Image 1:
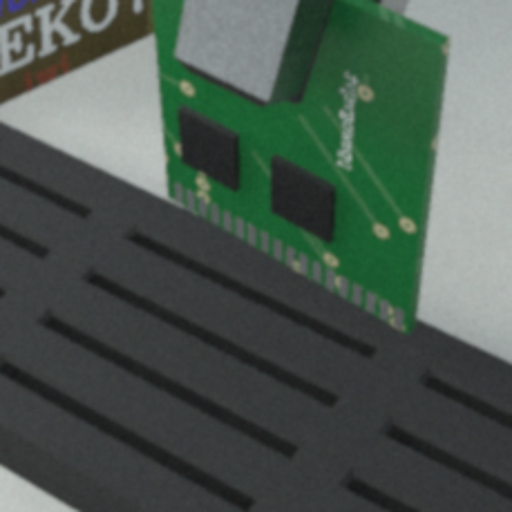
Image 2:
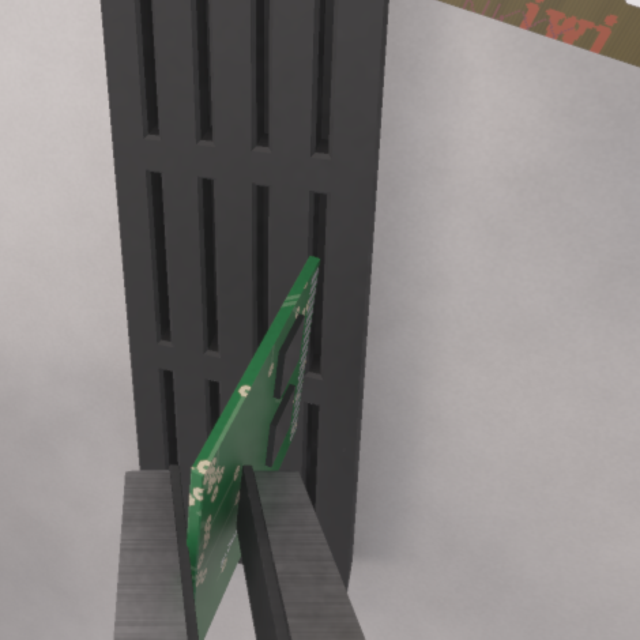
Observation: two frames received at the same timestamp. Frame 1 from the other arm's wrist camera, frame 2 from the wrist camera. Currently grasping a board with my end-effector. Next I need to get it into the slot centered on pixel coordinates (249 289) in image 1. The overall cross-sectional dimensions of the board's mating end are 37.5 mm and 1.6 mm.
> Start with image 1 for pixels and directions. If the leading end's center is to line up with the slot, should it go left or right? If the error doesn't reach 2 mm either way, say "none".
left
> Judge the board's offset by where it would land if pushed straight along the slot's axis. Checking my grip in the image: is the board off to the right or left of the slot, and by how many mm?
Right, 4.5 mm
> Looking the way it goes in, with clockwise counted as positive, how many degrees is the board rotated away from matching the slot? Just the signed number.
+4.9
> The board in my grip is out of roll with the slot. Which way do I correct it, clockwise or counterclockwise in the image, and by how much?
Counterclockwise, by 4.9°.
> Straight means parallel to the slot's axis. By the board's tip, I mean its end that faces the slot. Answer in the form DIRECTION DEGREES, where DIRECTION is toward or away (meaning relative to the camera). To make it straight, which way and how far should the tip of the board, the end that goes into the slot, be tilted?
toward 5.3
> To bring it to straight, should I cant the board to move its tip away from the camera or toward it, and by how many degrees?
Tip toward the camera, 5.3°
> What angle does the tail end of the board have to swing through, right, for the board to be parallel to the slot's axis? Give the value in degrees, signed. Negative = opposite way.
3.0
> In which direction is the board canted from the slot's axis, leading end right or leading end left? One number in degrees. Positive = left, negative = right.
-3.0
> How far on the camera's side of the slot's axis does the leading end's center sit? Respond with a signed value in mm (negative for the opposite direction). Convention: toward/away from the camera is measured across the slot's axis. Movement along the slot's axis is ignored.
3.1
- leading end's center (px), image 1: (286, 259)
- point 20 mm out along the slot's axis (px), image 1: (256, 176)
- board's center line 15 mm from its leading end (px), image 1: (287, 178)
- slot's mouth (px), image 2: (316, 290)
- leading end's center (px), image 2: (302, 348)
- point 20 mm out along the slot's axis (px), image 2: (293, 365)
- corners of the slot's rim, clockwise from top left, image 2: (313, 194), (326, 196), (319, 376), (308, 374)
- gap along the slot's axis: 9.2 mm
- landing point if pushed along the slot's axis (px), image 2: (312, 315)
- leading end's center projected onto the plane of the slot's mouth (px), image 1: (281, 309)
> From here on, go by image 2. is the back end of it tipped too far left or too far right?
left
